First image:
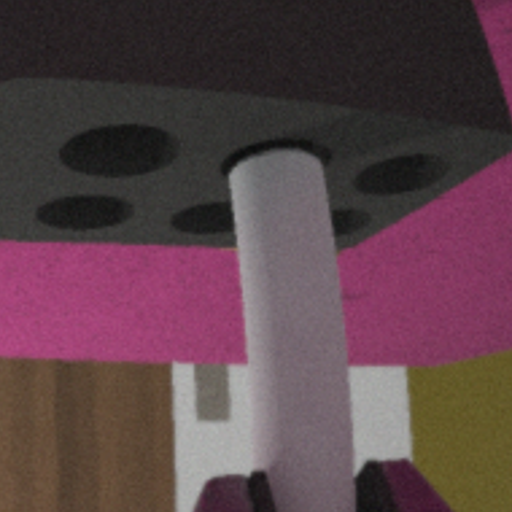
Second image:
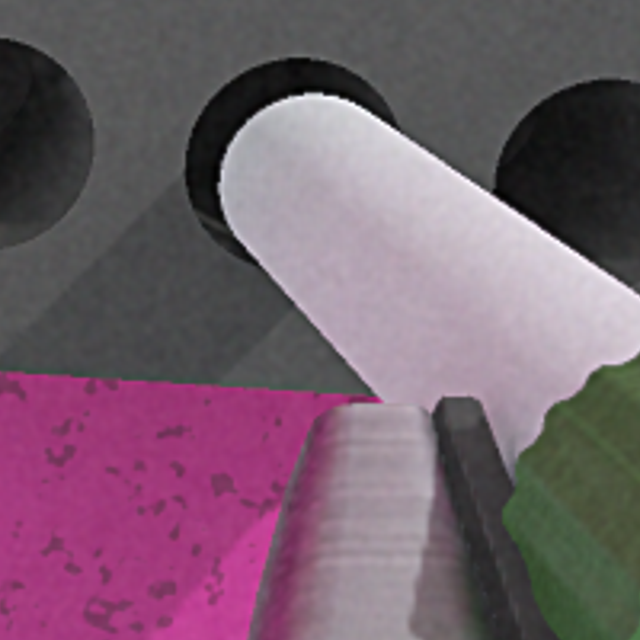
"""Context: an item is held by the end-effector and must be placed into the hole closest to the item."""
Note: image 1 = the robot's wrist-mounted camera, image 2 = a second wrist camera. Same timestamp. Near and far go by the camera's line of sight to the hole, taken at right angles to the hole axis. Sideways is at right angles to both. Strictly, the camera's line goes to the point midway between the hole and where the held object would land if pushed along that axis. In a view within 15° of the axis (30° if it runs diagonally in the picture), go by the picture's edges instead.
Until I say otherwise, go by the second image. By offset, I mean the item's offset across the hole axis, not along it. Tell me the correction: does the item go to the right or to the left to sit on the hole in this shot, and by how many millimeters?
To the left, 0.8 millimeters
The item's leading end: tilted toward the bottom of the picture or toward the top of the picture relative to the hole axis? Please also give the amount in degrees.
0 degrees
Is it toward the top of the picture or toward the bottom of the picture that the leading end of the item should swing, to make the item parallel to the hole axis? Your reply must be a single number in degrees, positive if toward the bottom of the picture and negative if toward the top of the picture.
0
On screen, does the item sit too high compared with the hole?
No
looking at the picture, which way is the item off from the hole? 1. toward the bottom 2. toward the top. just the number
1
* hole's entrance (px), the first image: (275, 163)
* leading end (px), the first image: (274, 167)
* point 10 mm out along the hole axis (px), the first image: (284, 218)
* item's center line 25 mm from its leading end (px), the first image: (293, 313)
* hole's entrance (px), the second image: (294, 165)
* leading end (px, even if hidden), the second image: (306, 180)
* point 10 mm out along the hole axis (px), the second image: (333, 199)
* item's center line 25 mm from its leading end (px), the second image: (418, 278)
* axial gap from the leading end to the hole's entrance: 1.1 mm
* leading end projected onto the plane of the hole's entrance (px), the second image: (302, 176)
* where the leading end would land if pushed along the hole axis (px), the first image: (273, 161)
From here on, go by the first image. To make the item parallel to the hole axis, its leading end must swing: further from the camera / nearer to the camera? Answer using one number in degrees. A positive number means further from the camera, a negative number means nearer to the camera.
0
